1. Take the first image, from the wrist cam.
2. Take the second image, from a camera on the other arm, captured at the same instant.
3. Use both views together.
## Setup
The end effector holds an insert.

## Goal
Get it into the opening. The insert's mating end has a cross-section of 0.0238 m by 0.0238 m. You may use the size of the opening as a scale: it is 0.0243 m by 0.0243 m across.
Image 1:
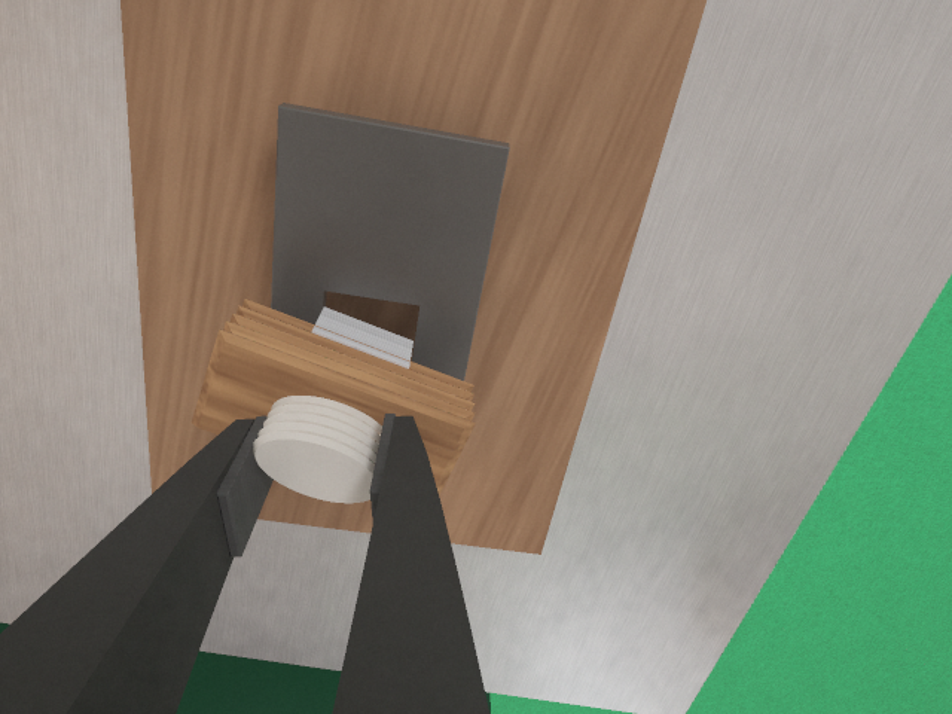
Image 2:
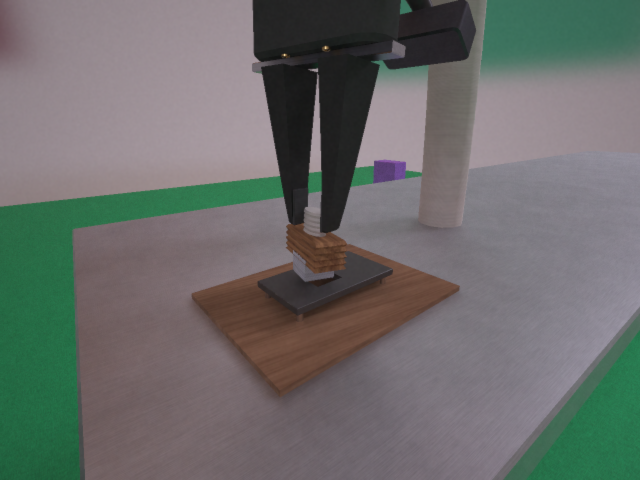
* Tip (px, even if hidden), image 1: (354, 361)
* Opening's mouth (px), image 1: (367, 340)
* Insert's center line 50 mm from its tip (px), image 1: (317, 472)
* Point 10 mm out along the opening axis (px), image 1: (362, 358)
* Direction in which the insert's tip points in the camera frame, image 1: [-0.02, -0.43, 0.90]
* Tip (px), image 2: (312, 273)
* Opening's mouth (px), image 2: (320, 276)
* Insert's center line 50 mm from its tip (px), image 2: (315, 210)
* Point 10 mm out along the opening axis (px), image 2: (320, 264)
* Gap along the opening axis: 3.0 mm
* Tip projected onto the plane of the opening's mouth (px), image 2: (313, 277)
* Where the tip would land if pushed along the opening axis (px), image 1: (356, 355)
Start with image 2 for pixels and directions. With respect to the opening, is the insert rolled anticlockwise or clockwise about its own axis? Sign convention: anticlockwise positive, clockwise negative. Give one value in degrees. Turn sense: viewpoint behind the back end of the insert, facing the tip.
-14
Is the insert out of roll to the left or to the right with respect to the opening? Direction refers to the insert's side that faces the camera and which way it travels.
Left
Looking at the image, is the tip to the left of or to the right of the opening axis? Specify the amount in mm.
Left, 5.5 mm
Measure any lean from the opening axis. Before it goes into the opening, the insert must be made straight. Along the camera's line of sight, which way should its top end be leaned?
Toward the camera
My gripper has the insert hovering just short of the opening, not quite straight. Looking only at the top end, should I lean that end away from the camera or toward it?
Toward the camera.
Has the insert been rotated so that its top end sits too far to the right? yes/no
yes
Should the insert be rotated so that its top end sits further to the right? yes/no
no
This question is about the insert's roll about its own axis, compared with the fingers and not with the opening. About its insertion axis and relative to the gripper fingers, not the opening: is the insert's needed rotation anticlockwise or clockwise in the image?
anticlockwise
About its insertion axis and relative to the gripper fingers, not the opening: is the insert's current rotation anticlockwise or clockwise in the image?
clockwise
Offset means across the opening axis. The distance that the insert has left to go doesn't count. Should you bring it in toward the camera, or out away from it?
Out away from it
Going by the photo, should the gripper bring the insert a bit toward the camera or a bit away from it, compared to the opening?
A bit away from the camera, 1.1 mm.
